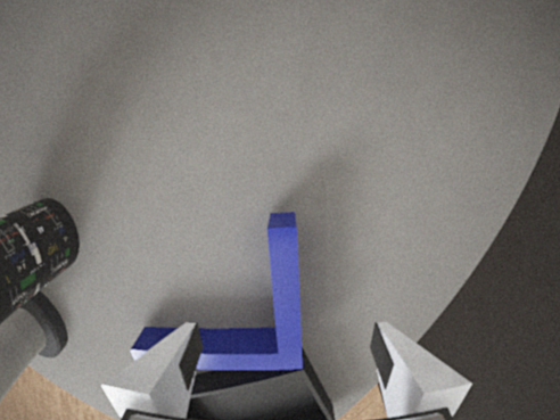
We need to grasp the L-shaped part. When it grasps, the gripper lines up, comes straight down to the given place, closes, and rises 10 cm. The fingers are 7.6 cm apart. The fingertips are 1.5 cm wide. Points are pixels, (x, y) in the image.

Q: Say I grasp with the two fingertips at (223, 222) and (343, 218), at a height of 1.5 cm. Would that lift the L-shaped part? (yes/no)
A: yes
